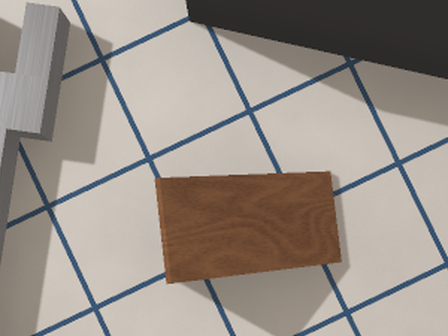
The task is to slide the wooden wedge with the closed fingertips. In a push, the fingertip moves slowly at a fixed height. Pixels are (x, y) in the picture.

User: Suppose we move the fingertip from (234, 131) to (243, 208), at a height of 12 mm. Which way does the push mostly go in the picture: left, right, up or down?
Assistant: down

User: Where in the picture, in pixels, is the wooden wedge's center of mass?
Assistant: (230, 227)

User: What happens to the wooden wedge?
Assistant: It slides, and turns clockwise by about 20° (seen from above).
